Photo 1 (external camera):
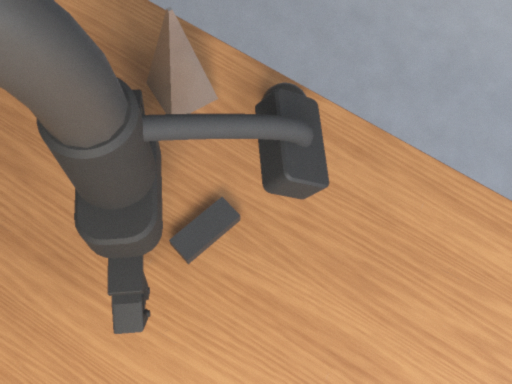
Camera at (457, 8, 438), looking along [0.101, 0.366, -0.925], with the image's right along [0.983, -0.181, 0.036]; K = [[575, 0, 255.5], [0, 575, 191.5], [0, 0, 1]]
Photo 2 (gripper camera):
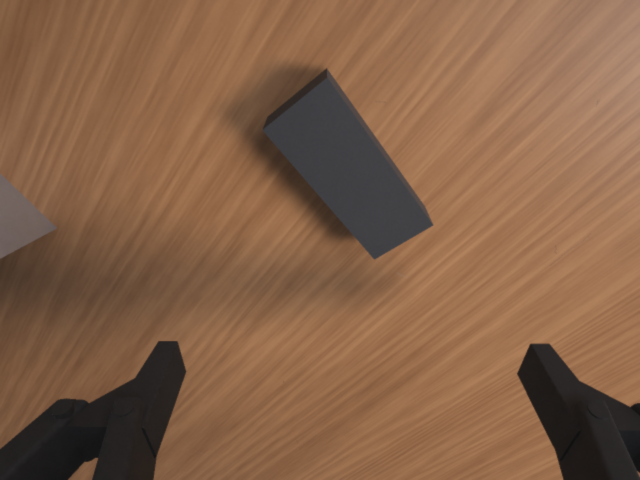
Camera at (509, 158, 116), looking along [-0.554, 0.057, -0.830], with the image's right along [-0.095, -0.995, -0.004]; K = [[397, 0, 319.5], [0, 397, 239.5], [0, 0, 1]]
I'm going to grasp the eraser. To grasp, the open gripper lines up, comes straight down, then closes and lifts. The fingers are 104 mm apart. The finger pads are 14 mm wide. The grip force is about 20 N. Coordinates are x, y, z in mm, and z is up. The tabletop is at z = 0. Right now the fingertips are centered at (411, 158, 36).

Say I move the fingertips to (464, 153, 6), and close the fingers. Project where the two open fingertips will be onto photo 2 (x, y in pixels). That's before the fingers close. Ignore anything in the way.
(177, 154) and (533, 156)

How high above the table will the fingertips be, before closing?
6 mm

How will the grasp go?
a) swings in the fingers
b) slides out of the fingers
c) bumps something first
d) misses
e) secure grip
e
